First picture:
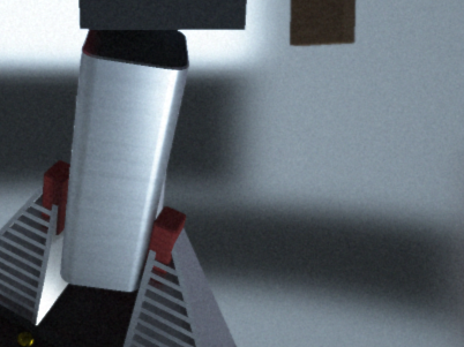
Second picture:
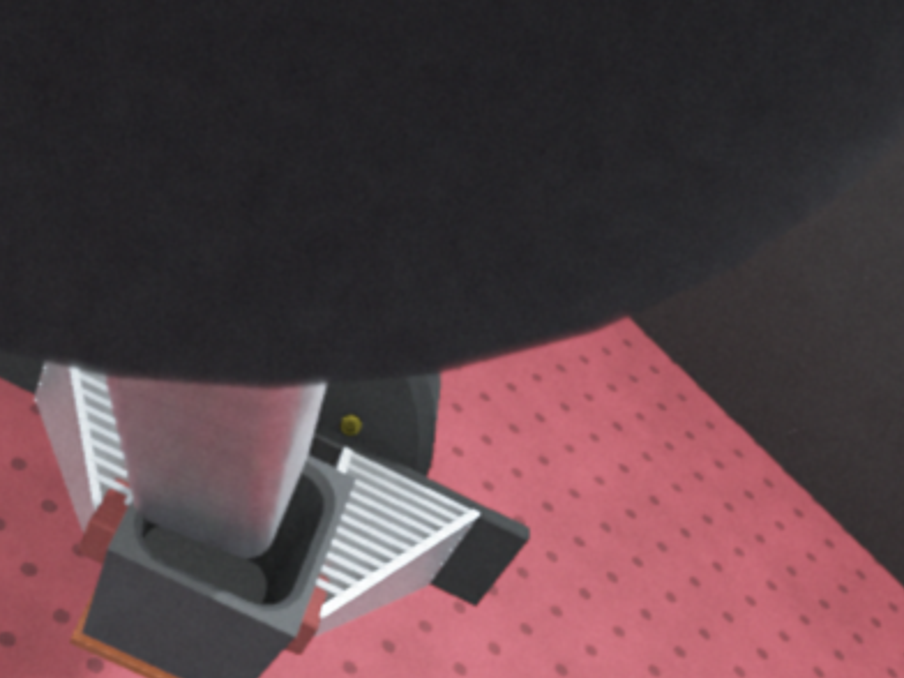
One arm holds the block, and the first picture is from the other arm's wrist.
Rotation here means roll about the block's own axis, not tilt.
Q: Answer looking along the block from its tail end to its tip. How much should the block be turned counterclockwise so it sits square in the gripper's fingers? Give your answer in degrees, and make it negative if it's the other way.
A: +23

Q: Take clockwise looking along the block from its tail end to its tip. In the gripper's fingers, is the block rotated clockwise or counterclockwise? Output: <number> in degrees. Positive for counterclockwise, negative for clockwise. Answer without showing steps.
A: -23

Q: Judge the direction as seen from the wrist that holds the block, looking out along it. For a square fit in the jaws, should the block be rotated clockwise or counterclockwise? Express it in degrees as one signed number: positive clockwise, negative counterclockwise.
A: -23

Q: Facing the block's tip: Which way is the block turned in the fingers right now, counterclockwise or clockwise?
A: Counterclockwise

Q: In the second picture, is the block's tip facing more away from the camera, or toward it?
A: Away
